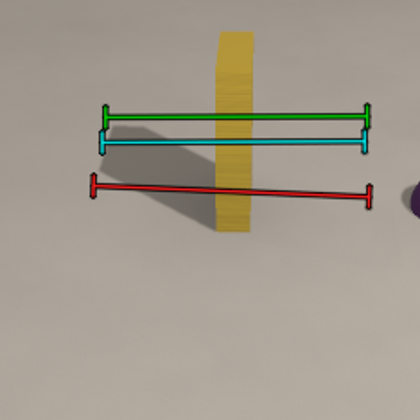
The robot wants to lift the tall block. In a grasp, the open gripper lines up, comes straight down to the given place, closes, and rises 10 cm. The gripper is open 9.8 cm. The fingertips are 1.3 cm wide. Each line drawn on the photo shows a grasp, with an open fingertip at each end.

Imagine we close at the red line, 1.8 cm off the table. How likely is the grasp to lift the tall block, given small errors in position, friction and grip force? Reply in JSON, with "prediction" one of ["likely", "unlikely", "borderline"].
{"prediction": "likely"}
